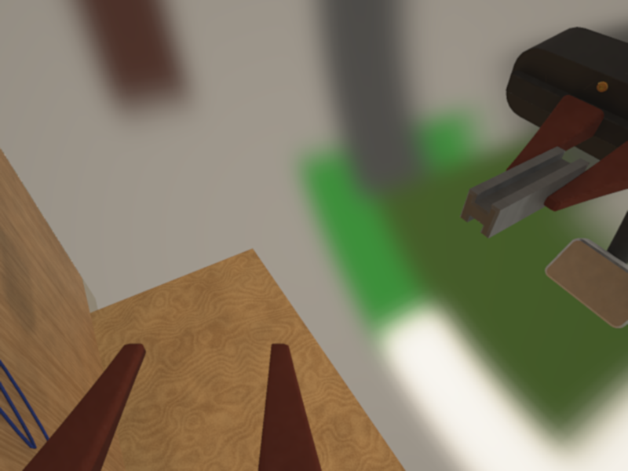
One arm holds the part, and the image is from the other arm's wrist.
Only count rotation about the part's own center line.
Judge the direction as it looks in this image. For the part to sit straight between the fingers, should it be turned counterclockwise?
No
